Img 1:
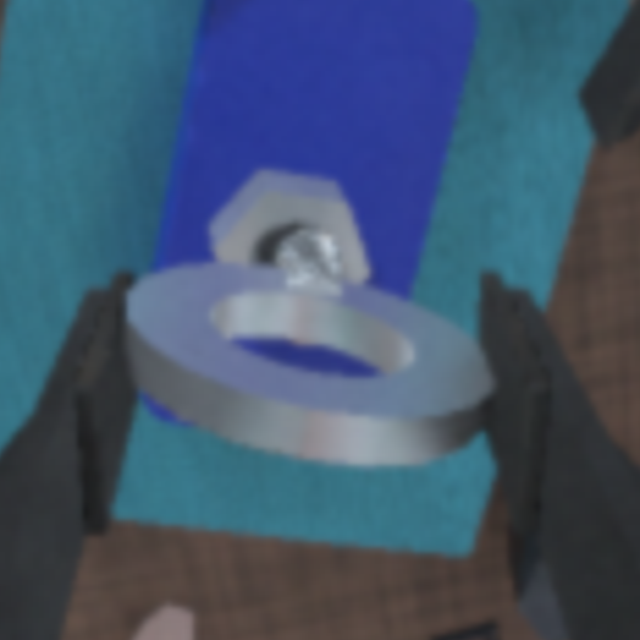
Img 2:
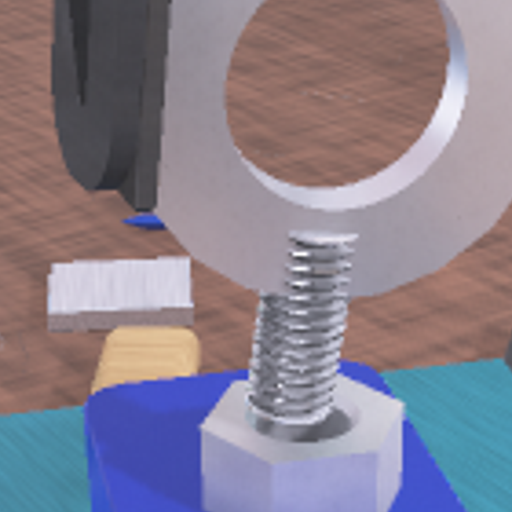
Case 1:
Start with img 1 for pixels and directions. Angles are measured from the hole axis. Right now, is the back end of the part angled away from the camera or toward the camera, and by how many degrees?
Toward the camera, 6 degrees
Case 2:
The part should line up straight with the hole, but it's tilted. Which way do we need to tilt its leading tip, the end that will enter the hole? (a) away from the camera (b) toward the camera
b
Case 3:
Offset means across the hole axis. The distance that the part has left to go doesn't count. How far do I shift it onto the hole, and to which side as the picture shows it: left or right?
2.4 mm to the left
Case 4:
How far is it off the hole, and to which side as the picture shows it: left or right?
2.4 mm to the right
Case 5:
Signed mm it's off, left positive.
-2.4 mm
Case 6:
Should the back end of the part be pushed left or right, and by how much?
Right, 7°
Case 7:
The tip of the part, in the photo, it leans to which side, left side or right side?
right
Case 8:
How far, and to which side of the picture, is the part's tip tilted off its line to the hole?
7° to the right
